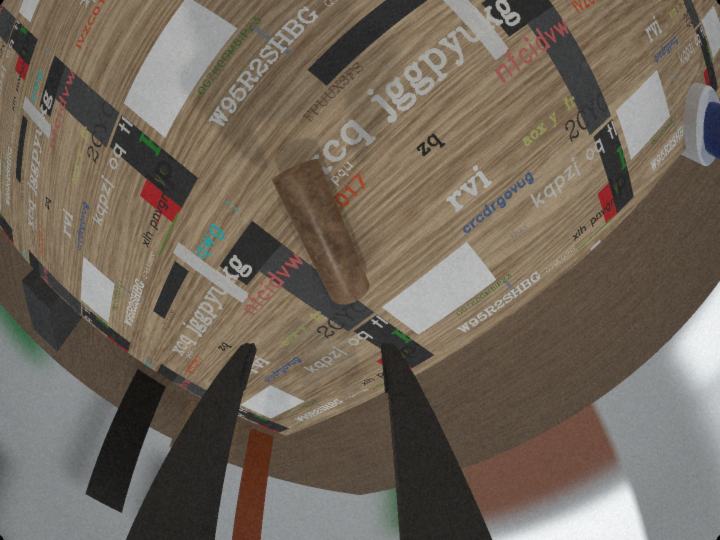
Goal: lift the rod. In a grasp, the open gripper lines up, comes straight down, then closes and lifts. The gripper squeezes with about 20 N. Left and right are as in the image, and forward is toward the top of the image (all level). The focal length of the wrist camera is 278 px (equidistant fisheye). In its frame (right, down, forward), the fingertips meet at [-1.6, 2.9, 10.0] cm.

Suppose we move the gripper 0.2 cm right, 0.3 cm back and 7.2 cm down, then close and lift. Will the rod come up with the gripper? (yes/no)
no
